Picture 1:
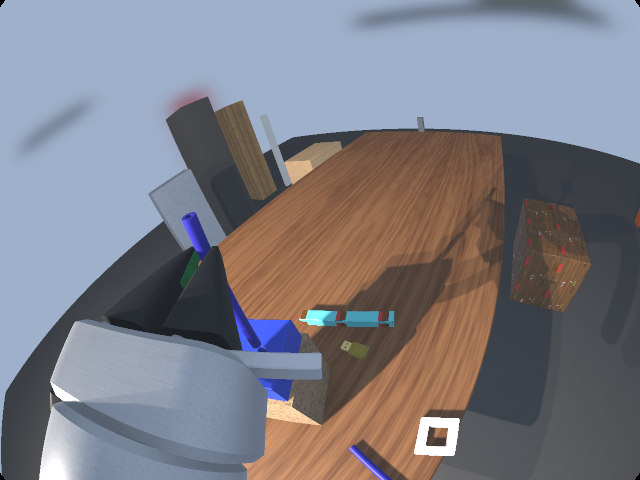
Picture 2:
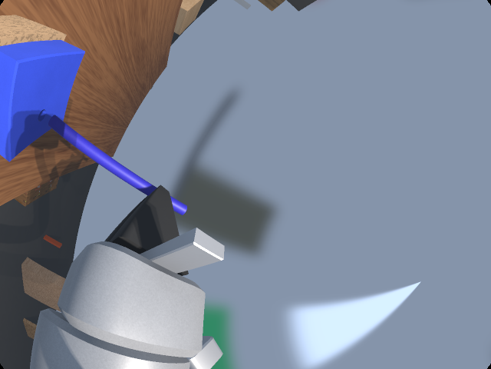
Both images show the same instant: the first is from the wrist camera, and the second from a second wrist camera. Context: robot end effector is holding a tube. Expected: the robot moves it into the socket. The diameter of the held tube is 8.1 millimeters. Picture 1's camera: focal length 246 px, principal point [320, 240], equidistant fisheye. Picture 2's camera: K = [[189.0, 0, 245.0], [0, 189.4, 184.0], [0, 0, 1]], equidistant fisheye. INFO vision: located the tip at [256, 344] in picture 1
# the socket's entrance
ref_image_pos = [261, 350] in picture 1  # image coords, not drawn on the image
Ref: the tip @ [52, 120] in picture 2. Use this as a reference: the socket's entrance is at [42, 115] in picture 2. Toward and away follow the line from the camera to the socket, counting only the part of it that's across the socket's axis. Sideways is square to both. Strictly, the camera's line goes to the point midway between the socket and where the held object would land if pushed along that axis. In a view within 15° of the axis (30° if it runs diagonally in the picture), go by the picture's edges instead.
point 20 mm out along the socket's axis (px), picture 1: [250, 338]
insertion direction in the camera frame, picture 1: [0.27, 0.77, 0.58]
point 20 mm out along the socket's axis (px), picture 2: [61, 127]
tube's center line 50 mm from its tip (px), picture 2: [105, 161]
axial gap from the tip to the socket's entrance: 10.1 mm
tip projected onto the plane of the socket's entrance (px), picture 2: [42, 114]
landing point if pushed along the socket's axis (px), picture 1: [261, 350]
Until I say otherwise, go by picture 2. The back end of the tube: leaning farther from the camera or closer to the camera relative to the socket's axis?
farther
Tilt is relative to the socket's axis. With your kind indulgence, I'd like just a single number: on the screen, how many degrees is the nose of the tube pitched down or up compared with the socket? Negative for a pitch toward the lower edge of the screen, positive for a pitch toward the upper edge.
+6°
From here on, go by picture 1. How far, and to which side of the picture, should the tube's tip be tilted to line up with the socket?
6° to the right
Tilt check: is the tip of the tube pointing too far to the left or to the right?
left
